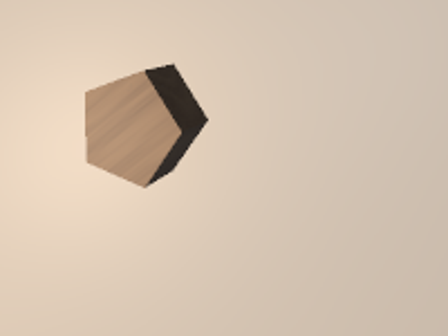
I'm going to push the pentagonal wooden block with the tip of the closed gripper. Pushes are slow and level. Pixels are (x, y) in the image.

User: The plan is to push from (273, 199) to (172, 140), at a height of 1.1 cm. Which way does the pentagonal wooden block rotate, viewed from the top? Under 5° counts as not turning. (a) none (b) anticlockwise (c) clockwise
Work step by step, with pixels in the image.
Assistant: In the image, it goes mostly left.
The center of mass is at (142, 123).
The push's line passes through the center of mass.
Pushing left, through the center of mass, slides it with almost no turn.
Answer: a
